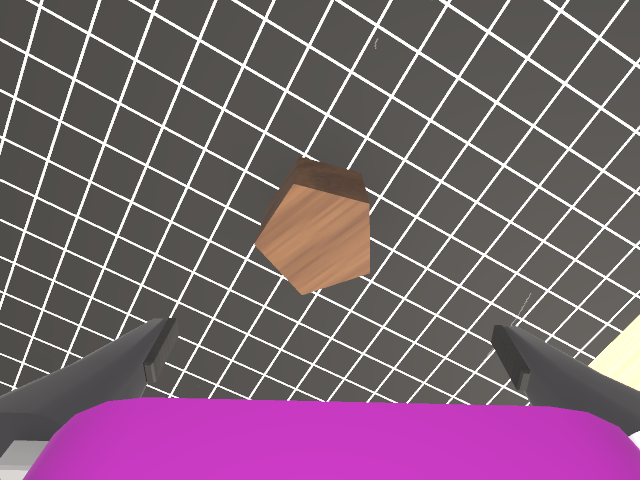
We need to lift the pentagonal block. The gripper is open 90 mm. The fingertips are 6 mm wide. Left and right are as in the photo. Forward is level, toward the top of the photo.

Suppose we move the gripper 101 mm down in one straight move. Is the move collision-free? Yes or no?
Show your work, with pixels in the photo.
Path of the gripper's tip: (334, 329) to (331, 209)
Height above the table: 95 mm to -5 mm
After 96 mm, a finger hits the table at (430, 210).
Answer: No

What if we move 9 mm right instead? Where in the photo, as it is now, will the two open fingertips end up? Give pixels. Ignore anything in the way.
(210, 326) and (524, 333)

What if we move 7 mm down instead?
(185, 313) and (484, 319)
